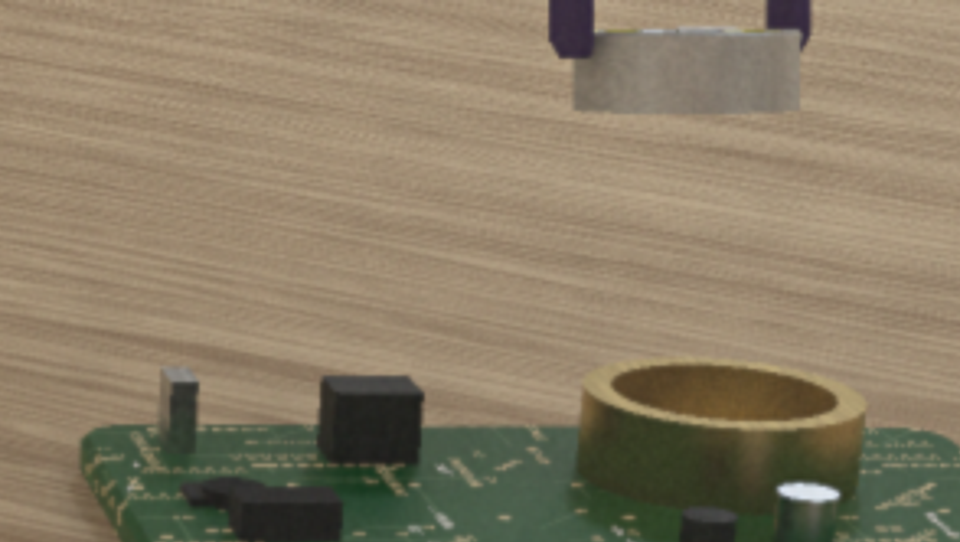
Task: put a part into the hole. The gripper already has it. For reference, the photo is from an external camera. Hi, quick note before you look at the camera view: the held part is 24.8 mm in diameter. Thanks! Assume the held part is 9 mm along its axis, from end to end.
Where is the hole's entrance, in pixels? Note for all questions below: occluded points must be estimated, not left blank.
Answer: [724, 392]
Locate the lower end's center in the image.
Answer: [685, 109]
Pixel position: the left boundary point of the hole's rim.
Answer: [611, 382]
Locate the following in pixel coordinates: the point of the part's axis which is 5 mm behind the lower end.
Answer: [686, 63]
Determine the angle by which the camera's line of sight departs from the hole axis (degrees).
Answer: 76
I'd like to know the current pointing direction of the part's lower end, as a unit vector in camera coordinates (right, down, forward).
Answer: [0.01, 0.97, 0.23]
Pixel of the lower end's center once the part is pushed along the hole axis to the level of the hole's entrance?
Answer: [661, 365]
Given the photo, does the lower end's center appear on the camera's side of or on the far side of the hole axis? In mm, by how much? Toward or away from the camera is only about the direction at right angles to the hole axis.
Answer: 10 mm to the far side
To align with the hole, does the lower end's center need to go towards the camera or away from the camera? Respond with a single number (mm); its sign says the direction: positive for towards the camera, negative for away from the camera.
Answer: 10
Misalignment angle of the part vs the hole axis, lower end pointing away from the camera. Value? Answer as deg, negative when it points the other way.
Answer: -8
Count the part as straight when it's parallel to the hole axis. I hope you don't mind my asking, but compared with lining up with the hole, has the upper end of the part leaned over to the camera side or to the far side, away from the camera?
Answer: Far side
